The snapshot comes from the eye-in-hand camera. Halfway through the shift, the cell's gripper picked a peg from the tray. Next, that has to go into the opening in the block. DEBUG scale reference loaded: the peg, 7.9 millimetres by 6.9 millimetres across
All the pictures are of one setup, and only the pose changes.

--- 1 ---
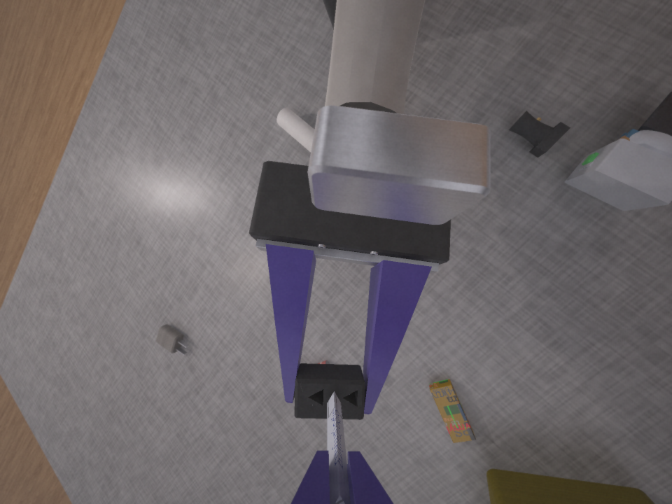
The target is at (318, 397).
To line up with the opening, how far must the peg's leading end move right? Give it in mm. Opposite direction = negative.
-9.0
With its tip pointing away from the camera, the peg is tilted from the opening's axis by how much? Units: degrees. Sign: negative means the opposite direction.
+3
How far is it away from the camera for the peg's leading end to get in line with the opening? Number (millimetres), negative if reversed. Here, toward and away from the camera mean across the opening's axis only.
+0.2
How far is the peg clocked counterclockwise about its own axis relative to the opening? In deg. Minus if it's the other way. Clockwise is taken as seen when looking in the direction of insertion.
+32
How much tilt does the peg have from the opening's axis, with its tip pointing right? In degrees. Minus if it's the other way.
0
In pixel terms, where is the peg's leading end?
(334, 399)
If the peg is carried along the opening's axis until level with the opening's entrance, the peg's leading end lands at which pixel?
(334, 397)
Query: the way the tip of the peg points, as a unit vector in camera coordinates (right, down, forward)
[-0.01, 0.00, 1.00]

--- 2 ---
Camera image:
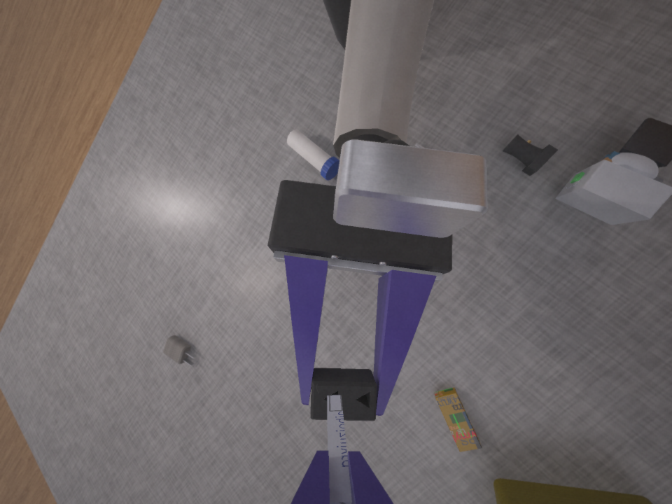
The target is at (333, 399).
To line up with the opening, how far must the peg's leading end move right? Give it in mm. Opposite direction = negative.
-0.6
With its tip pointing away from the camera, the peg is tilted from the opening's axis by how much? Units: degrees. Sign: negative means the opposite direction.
0
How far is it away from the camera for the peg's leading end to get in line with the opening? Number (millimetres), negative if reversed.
+6.5
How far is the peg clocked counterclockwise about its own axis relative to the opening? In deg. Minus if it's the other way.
-27
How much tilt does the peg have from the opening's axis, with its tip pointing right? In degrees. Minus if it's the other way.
0
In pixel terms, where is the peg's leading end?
(334, 399)
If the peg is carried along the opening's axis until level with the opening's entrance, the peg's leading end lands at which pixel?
(333, 388)
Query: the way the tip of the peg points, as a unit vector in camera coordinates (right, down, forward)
[-0.01, 0.00, 1.00]

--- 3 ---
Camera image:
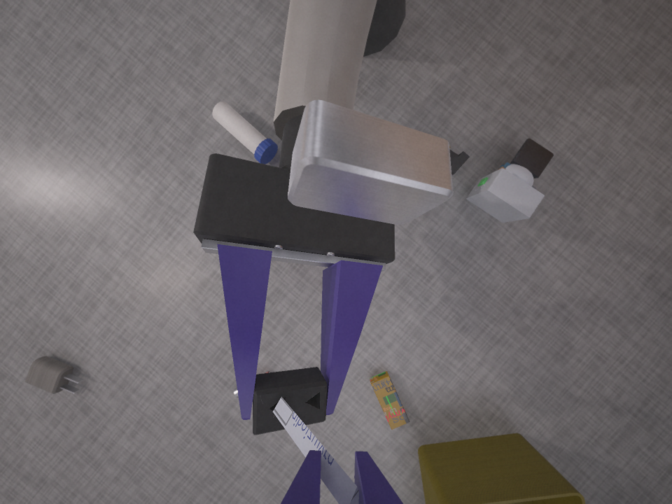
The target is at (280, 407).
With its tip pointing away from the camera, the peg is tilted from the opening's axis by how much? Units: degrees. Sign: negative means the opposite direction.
-4
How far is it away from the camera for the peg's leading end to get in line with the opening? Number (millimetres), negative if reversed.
+1.9
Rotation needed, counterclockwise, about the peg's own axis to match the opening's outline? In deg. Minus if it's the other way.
-23
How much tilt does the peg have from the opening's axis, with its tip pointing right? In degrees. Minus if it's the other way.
-18
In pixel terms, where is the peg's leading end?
(280, 405)
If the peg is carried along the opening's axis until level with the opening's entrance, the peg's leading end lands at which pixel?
(279, 403)
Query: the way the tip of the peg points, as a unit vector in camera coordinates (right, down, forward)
[-0.59, -0.04, 0.80]

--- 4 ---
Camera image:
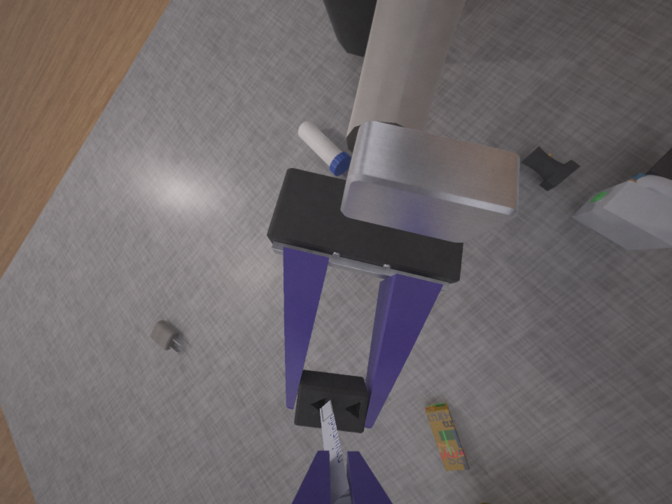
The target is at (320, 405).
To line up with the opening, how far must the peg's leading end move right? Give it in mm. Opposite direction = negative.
-4.1
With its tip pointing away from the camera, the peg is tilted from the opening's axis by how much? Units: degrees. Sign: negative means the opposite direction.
+6
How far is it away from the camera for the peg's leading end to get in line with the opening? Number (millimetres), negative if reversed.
-0.6
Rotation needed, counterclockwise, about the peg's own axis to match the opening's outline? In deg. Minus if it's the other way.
-15
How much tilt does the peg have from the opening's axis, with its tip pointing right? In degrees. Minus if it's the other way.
-5
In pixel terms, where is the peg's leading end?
(327, 407)
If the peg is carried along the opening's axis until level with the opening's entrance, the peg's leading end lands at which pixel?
(327, 406)
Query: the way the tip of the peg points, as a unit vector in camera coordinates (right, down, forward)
[-0.09, 0.11, 0.99]

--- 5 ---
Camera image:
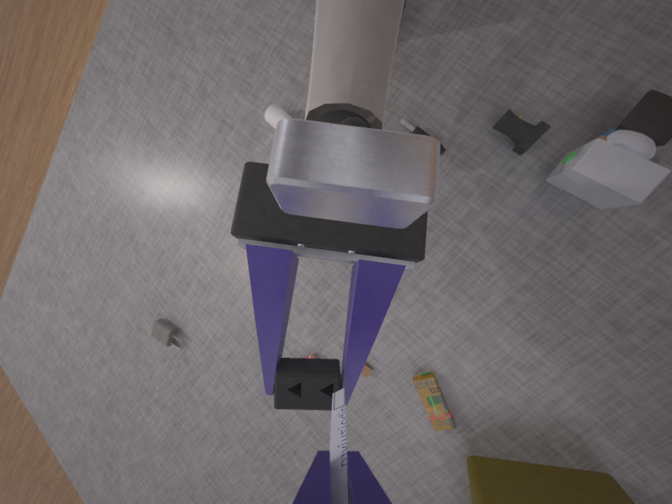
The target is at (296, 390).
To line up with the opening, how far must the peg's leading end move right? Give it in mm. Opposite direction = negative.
-25.9
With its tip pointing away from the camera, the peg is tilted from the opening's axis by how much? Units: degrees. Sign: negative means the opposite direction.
0
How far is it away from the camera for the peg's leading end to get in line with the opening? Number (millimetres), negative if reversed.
+5.4
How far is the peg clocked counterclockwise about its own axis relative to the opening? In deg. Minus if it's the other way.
0
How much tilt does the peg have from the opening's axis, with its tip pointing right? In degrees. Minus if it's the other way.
+3
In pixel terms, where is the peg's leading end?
(340, 394)
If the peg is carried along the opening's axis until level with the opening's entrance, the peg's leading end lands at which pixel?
(339, 383)
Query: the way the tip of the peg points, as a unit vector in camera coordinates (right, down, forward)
[0.05, -0.07, 1.00]

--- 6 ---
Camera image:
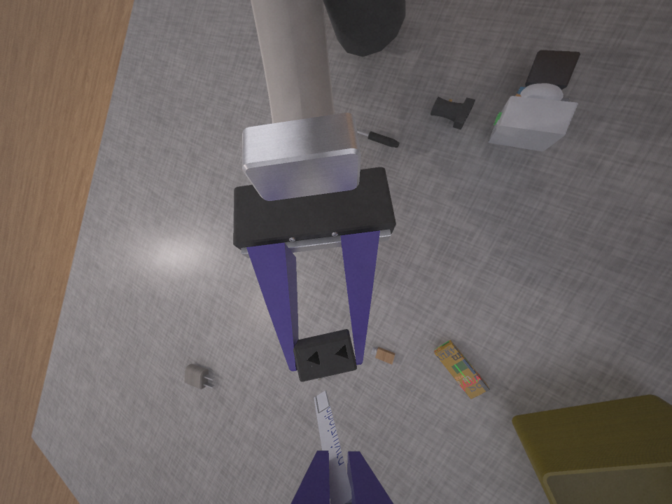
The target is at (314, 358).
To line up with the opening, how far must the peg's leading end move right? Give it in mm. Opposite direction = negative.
-8.0
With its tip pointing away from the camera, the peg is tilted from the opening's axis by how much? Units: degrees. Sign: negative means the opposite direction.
-3
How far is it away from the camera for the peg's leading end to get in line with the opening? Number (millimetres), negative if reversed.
-9.3
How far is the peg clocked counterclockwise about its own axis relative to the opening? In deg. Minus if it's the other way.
-15
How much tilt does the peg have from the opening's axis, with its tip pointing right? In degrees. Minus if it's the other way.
-12
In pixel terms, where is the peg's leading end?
(321, 397)
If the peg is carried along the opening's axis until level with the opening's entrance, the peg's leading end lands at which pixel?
(324, 374)
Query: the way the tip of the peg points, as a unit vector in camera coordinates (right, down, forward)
[-0.16, -0.04, 0.99]

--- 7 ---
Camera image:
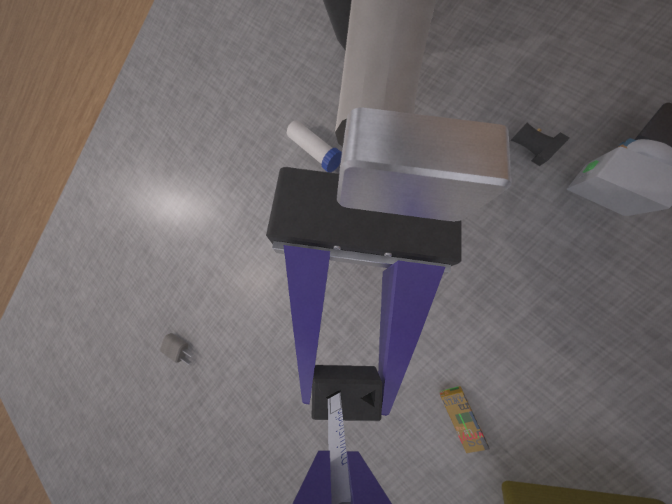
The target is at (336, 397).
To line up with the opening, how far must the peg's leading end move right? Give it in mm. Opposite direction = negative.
0.0
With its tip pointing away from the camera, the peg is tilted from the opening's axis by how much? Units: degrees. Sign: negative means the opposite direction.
0
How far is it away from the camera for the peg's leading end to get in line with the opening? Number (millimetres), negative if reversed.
0.0
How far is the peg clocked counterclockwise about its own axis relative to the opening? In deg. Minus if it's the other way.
0
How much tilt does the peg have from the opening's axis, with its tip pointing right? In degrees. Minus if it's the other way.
0
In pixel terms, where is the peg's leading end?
(336, 399)
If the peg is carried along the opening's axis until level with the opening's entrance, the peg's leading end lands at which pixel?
(336, 397)
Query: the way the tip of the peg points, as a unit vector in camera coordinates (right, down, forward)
[-0.01, 0.00, 1.00]

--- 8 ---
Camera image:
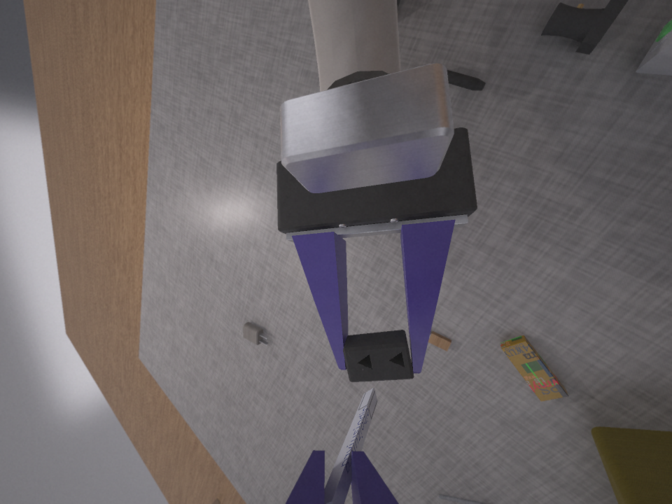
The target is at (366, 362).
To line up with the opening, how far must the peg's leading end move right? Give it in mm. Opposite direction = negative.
-4.7
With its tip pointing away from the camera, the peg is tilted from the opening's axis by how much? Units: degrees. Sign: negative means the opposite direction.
-1
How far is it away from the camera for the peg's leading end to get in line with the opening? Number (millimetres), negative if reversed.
-6.3
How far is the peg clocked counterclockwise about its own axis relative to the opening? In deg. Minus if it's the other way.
+3
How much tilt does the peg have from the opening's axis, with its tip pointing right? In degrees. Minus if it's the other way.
+11
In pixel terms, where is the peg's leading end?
(371, 394)
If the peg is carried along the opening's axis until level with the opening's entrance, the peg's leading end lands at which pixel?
(373, 372)
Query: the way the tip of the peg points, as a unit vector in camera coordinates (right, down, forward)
[0.41, -0.13, 0.91]
